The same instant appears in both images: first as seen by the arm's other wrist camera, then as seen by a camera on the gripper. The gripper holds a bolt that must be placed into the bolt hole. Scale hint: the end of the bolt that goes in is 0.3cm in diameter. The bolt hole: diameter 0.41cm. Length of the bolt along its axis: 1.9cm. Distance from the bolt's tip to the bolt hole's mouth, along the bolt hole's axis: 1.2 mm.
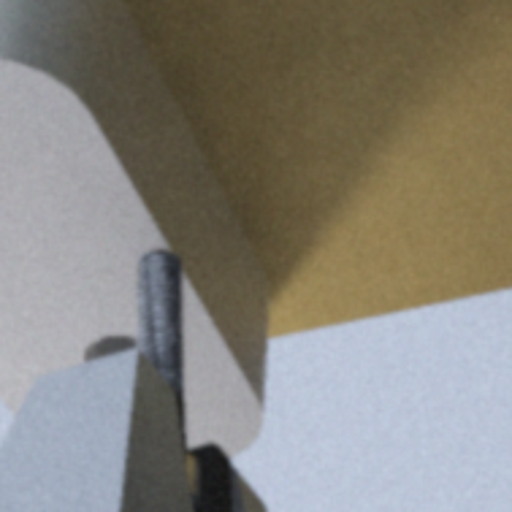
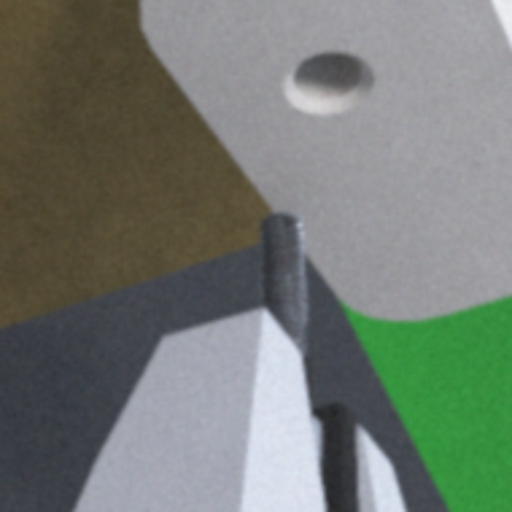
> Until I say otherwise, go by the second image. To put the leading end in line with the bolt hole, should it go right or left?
Right
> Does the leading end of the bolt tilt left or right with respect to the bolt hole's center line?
Right
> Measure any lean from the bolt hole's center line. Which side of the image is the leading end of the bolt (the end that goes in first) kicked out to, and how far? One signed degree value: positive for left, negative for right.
-5°
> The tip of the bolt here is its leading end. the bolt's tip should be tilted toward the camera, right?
yes
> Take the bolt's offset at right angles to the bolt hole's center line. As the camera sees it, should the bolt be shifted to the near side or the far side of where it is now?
the near side
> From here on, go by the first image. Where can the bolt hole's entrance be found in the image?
[120, 359]
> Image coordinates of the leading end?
[159, 262]
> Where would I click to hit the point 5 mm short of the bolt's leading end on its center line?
[160, 323]
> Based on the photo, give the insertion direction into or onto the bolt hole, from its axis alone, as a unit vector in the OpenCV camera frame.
[0.08, -0.82, 0.56]
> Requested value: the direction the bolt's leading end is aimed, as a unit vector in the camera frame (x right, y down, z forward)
[-0.01, -0.86, 0.51]
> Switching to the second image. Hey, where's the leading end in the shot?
[282, 224]
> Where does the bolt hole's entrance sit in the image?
[329, 84]
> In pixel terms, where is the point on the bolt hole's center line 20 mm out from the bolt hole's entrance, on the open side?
[368, 373]
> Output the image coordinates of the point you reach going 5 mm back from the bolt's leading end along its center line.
[282, 285]
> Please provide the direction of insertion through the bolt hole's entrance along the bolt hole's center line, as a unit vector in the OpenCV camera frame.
[-0.09, -0.88, 0.46]
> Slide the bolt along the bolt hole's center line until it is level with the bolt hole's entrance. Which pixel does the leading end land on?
[280, 208]
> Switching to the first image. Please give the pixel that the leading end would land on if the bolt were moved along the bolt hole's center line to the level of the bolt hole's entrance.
[161, 248]
